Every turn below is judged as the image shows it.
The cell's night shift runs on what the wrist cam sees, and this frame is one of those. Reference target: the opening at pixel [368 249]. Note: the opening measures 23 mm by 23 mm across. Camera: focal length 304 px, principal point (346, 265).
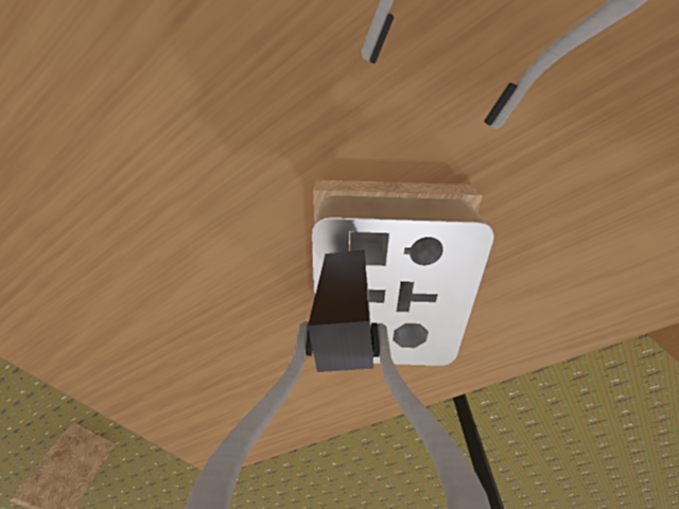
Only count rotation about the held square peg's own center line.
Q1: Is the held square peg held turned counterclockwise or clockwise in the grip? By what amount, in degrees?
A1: Counterclockwise, 8°
